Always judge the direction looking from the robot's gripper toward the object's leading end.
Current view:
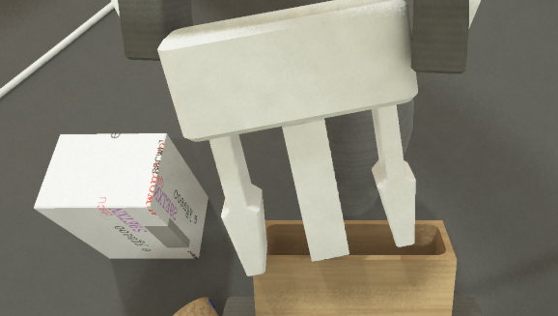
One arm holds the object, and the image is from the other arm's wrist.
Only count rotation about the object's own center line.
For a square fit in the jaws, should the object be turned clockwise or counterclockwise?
clockwise

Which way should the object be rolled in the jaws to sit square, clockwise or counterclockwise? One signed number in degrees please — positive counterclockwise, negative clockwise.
-17
